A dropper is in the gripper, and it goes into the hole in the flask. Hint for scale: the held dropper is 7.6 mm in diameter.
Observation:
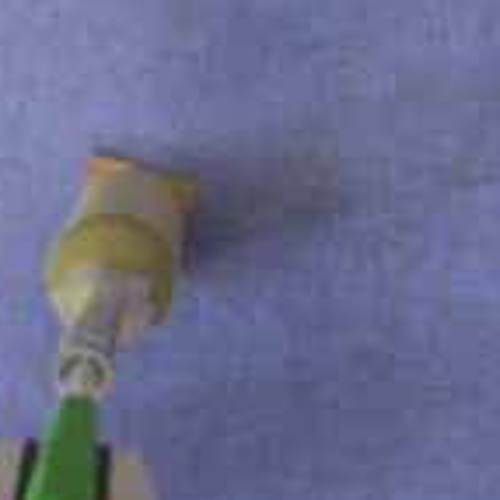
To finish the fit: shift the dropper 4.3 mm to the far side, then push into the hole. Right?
No. Tilt the dropper's back end 13.0° to the far side, pivoting on its leading end. Then make that move, and push it straight in.
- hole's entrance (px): [81, 375]
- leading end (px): [85, 358]
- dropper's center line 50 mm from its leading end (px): [76, 412]
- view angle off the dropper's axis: 10.4°
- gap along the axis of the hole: 0.3 mm
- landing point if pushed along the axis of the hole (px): [85, 358]
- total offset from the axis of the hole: 4.3 mm
